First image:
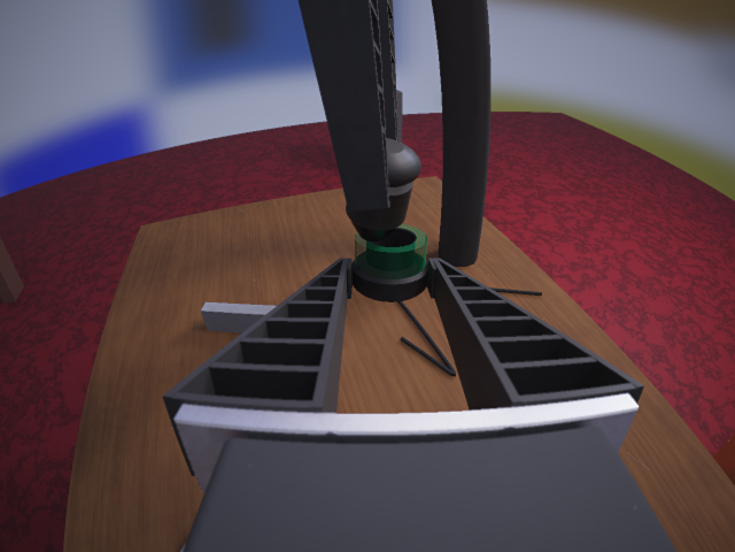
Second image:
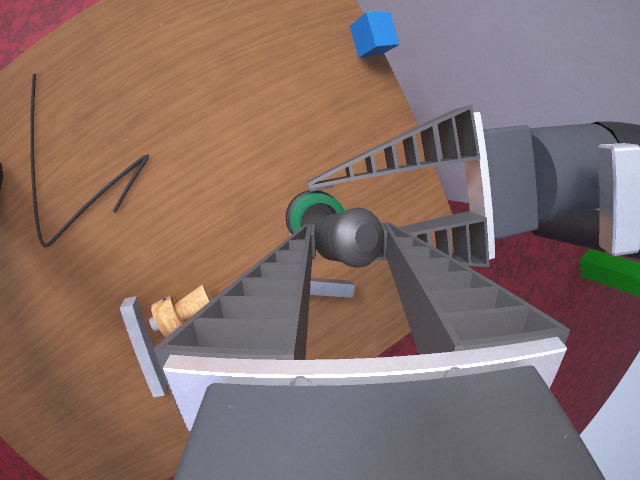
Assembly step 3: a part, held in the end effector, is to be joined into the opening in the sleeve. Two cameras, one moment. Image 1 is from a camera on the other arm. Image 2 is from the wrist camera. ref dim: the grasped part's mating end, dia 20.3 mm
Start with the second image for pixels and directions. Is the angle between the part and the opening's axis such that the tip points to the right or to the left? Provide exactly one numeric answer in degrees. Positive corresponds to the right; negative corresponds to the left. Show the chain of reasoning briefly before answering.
Tip at [325, 237]
30 mm back along its center line: [352, 237]
If it were straight, that would be at [338, 249]
The difference has a component of 14.5 px to the right
At about 1.96 px/mm, that's 14.5 / 1.96 = 7.4 mm
Its rear end leans asin(7.4 / 30) = 14° that way, so its tip points to the left
Final answer: -14
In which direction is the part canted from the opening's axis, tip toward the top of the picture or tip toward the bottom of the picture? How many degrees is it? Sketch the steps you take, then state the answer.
Tip at [325, 237]
30 mm back along its center line: [352, 237]
If it were straight, that would be at [338, 249]
The difference has a component of 10.5 px toward the top of the picture
At about 1.99 px/mm, that's 10.5 / 1.99 = 5.3 mm
Its rear end leans asin(5.3 / 30) = 10° that way, so its tip points toward the bottom of the picture
Final answer: 10 degrees down
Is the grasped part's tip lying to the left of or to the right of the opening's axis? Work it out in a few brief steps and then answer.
Tip at [325, 237], opening at [320, 222]
Gap along the axis ≈ 2.0 mm
Pushed straight in, it lands at [324, 236]
Its miss has a component of 3.8 px to the right
Scale that way ≈ 1.71 px/mm
Offset = 3.8 / 1.71 = 2.2 mm
Final answer: right
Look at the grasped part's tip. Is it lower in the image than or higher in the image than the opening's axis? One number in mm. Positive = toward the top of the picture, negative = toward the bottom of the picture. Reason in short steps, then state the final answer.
Tip at [325, 237], opening at [320, 222]
Gap along the axis ≈ 2.0 mm
Pushed straight in, it lands at [324, 236]
Its miss has a component of 13.8 px toward the bottom of the picture
Scale that way ≈ 1.72 px/mm
Offset = 13.8 / 1.72 = 8.0 mm
Final answer: -8.0
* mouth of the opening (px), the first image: [391, 236]
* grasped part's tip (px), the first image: [372, 232]
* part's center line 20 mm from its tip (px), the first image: [378, 194]
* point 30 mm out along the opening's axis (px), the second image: [333, 232]
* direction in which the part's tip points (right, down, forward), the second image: [-0.44, -0.01, 0.90]
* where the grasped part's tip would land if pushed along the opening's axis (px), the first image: [372, 236]
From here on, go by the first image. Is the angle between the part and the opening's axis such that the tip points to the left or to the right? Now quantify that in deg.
8 degrees left
